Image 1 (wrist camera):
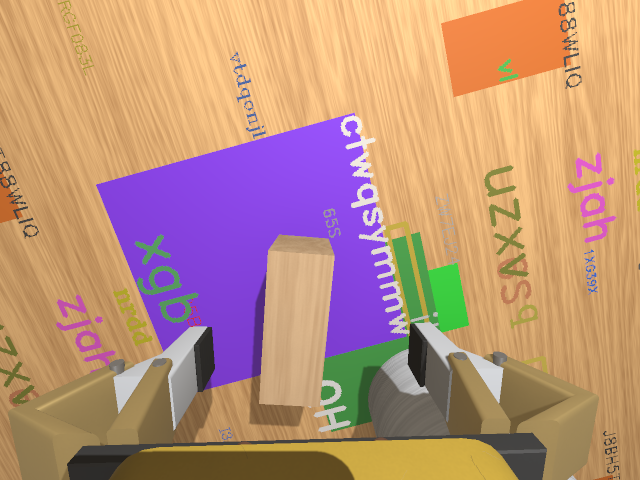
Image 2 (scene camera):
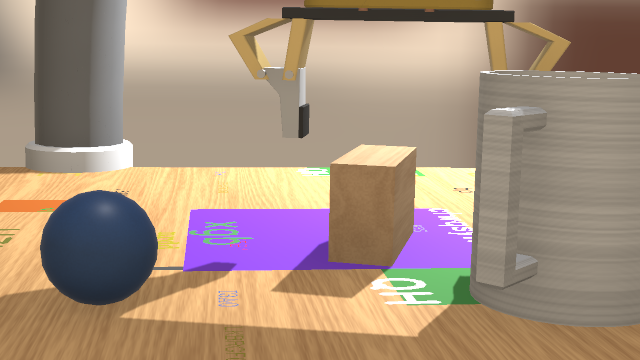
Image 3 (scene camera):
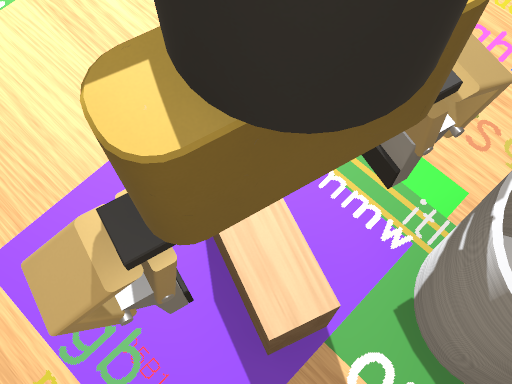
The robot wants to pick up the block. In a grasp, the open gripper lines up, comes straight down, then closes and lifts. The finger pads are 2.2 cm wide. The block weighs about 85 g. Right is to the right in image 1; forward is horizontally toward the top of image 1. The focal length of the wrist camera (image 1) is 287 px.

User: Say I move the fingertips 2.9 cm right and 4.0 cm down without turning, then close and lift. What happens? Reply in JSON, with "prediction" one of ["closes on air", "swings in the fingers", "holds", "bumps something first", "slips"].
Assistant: {"prediction": "bumps something first"}
